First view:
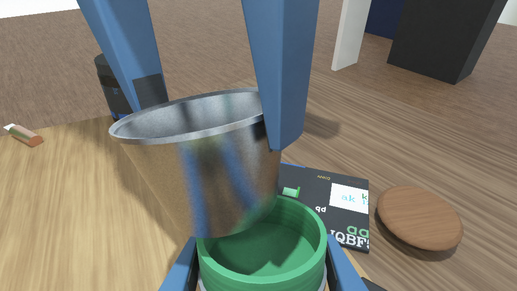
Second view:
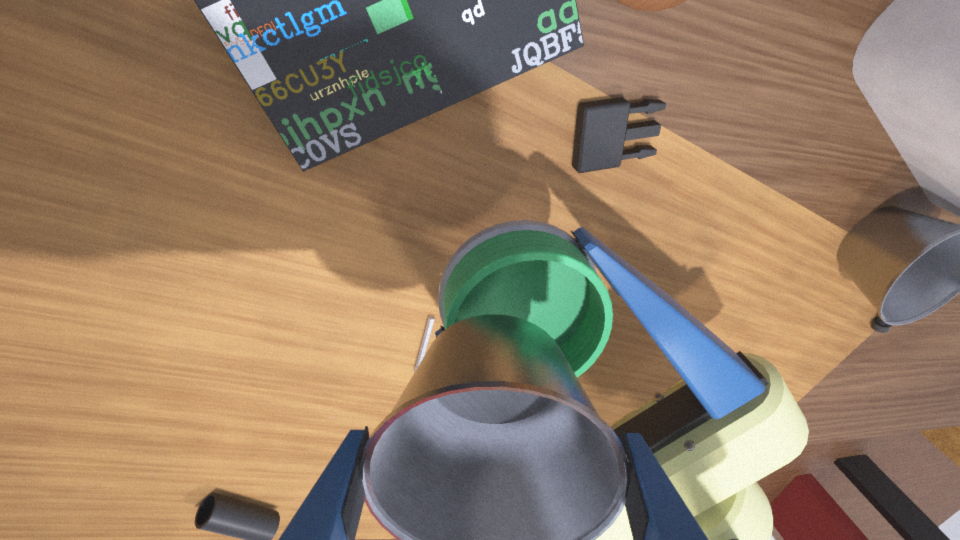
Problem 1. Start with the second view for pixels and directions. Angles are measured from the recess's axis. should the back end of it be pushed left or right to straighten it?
right

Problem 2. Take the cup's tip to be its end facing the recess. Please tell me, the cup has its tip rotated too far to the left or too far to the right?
Too far to the right.

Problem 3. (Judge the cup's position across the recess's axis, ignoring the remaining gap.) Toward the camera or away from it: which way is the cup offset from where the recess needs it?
Away

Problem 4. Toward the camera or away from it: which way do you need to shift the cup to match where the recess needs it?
Toward

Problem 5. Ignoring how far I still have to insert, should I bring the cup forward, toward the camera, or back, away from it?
I should bring it forward.

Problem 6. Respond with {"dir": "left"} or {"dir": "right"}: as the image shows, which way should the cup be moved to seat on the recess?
{"dir": "right"}

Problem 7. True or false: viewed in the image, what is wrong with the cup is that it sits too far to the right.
False

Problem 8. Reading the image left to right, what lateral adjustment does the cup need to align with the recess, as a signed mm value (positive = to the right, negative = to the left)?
+16.7 mm
